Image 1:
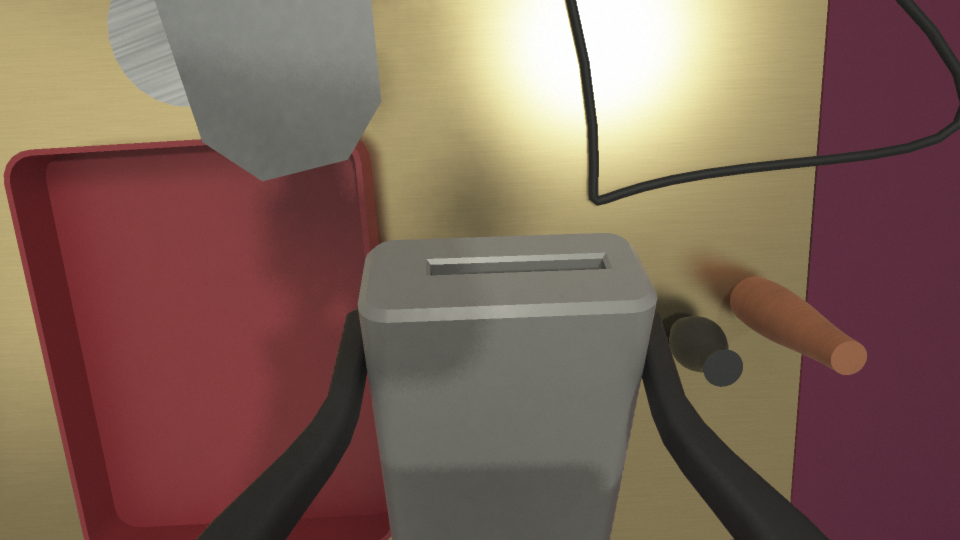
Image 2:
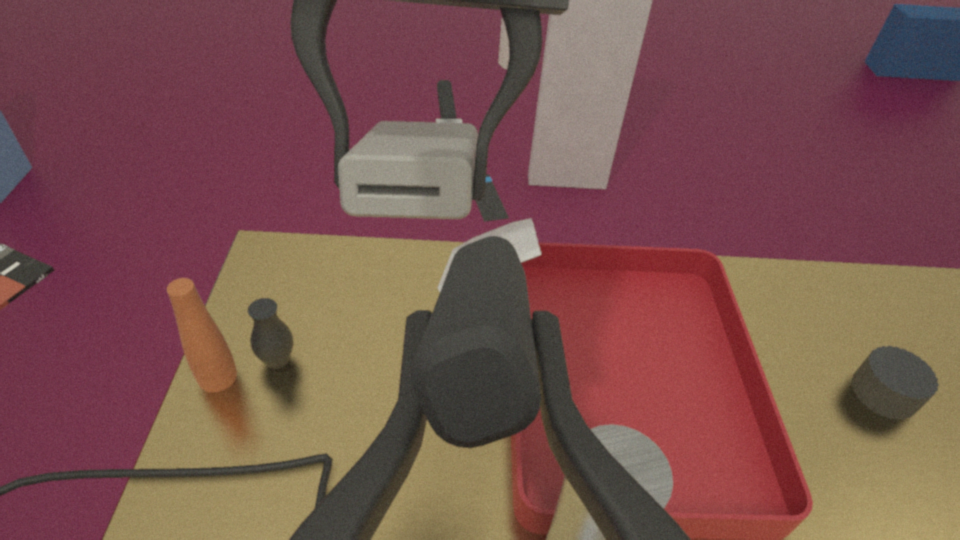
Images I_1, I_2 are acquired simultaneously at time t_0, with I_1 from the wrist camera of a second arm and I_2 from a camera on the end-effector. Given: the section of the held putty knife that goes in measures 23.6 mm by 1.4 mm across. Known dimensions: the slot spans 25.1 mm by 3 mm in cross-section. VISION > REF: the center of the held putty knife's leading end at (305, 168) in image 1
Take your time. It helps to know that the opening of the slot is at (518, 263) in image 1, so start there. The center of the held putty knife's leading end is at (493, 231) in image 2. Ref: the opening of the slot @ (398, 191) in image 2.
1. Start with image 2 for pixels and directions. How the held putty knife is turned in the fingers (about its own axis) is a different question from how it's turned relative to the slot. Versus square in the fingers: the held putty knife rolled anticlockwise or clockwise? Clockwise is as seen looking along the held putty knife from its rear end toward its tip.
Anticlockwise
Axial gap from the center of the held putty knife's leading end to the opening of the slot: 12.1 mm
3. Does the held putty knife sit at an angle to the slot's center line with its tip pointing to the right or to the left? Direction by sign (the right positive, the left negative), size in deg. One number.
+3
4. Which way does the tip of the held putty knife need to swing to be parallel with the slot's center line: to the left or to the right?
Left
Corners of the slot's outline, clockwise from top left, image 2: (357, 185), (439, 187), (439, 197), (357, 194)
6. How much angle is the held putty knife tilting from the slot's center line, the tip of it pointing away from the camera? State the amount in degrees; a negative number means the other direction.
+9
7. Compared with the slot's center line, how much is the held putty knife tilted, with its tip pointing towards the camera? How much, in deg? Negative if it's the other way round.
-9
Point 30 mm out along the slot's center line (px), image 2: (380, 223)
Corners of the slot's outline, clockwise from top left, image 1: (430, 261), (602, 255), (607, 266), (430, 272)
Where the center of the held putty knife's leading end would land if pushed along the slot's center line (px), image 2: (493, 218)
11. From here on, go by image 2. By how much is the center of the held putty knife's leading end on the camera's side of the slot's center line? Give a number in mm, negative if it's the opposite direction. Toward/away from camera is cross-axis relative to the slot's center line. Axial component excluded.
-0.1
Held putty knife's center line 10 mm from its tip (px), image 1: (291, 104)
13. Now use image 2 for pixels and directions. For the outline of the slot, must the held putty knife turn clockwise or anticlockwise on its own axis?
Clockwise
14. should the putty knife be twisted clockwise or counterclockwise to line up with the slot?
clockwise
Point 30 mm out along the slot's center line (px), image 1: (526, 49)
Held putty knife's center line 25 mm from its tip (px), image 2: (491, 248)
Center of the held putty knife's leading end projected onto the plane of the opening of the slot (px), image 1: (318, 242)
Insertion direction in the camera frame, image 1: [0.00, 0.82, 0.57]
